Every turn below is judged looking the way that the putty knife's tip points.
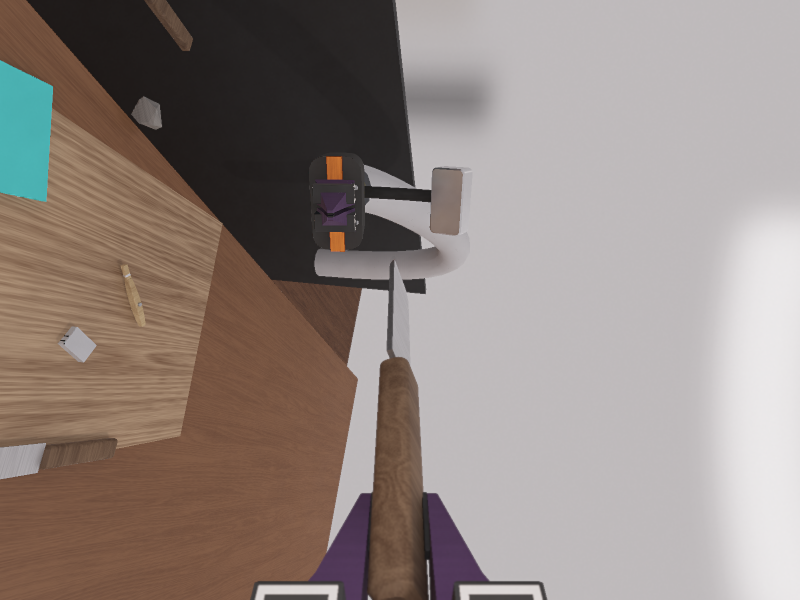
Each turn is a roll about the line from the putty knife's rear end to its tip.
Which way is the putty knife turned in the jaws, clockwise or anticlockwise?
anticlockwise

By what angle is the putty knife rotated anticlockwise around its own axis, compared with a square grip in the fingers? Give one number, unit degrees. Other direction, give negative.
18
